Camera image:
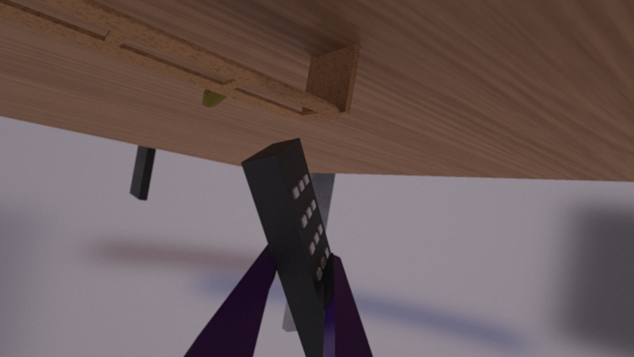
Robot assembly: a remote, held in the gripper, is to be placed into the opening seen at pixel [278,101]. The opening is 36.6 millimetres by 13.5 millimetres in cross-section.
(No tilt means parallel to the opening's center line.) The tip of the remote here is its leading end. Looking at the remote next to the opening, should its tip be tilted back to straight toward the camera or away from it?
Its tip should be tilted back away from the camera.
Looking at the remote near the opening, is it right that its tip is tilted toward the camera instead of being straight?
Yes
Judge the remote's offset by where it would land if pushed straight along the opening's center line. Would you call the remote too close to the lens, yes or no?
Yes
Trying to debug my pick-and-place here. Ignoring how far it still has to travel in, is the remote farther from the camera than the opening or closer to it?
Closer
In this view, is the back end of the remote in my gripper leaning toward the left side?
No
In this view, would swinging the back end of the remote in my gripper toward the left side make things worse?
No
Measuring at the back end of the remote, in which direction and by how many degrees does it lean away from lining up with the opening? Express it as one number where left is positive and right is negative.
-26°
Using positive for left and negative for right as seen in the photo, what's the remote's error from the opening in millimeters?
-1 mm
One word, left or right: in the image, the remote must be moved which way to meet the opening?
left
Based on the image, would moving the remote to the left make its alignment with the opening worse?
No
